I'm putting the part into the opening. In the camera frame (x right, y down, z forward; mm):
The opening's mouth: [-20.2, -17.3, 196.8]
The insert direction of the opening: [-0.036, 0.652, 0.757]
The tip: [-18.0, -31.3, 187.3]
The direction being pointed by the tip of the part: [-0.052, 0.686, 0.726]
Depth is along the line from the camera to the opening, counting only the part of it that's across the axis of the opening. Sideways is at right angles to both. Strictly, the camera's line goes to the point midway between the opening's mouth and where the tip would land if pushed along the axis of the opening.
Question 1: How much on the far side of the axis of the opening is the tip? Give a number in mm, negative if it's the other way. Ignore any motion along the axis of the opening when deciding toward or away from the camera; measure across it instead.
+4.2
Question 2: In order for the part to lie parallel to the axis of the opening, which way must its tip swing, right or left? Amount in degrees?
Right, 1 degree
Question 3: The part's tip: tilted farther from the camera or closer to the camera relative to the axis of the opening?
Closer
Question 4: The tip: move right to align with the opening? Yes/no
No
